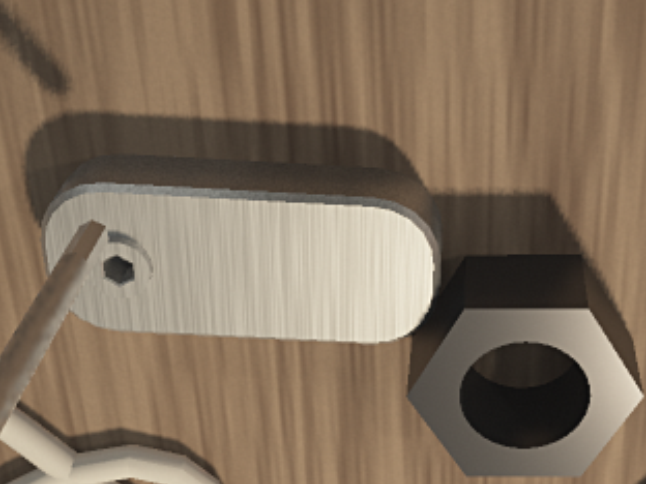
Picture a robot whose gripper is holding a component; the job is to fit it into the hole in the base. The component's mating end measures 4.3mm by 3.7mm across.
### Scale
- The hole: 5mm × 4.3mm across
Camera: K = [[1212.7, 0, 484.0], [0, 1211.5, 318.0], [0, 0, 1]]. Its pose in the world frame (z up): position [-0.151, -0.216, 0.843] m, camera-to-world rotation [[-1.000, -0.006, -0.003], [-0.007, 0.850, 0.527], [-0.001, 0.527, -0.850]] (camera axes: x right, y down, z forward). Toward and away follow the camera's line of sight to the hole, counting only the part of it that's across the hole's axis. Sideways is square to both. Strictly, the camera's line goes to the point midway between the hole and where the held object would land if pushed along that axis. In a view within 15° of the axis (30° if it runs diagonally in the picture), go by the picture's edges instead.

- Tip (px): [94, 232]
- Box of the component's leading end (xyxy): [80, 219, 108, 244]
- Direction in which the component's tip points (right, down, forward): [0.00, -0.53, 0.85]
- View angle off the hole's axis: 34°
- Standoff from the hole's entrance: 7.5 mm
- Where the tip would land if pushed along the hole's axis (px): [108, 208]
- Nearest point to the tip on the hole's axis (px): [104, 296]
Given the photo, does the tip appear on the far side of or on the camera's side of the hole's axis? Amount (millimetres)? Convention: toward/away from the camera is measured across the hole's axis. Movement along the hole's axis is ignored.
Camera's side, 9.0 mm
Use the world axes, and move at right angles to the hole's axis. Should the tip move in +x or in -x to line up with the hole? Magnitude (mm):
+x, 0.3 mm
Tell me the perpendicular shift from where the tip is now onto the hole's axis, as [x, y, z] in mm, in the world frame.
[0.3, 10.5, 0.0]
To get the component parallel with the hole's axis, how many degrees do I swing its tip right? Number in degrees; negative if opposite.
0
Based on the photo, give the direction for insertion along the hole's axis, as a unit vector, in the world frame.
[0.00, 0.00, -1.00]
